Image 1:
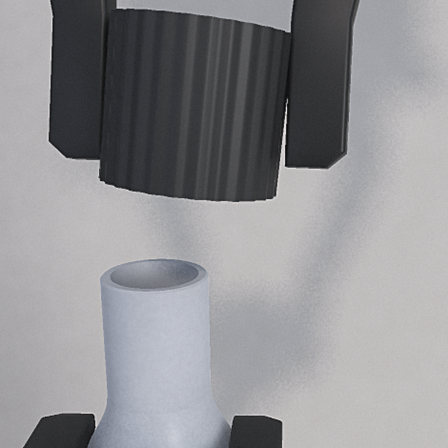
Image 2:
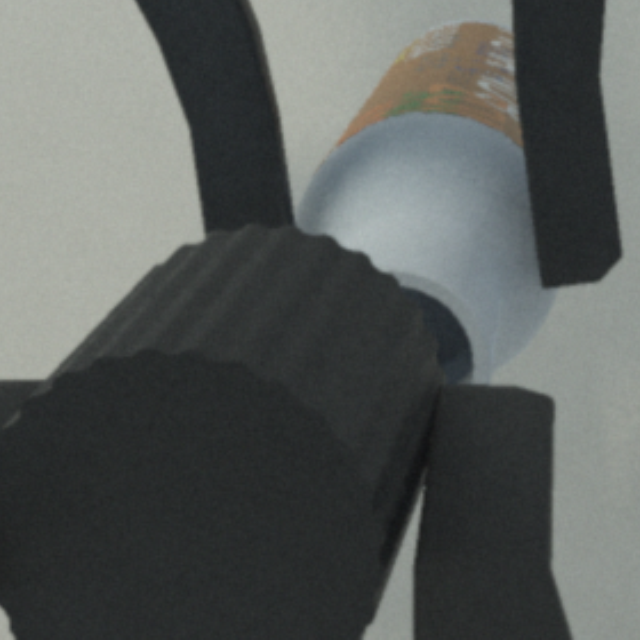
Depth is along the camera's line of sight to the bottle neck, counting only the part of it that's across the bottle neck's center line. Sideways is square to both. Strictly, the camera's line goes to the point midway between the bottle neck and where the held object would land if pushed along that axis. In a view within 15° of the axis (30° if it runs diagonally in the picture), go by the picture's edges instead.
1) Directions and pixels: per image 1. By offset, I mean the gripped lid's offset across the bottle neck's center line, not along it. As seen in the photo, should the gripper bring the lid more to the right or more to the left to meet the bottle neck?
It should bring it more to the left.

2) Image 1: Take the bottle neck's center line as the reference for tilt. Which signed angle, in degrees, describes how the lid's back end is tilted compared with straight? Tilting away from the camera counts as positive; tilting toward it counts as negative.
+3.2°

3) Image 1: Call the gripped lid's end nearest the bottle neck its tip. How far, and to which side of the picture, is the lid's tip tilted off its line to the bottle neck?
6.6° to the left

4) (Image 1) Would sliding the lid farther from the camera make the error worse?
No

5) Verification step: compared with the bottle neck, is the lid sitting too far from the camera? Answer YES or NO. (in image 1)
NO

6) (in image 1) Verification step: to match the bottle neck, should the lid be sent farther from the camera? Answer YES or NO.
YES
